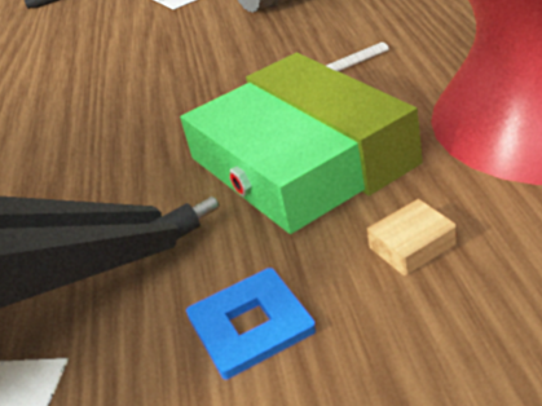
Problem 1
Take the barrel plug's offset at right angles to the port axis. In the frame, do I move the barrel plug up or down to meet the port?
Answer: up
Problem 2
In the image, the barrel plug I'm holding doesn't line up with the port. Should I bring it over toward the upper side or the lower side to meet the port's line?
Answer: upper
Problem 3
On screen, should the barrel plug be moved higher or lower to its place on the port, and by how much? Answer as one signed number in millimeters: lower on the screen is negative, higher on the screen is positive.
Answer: +2.5 mm
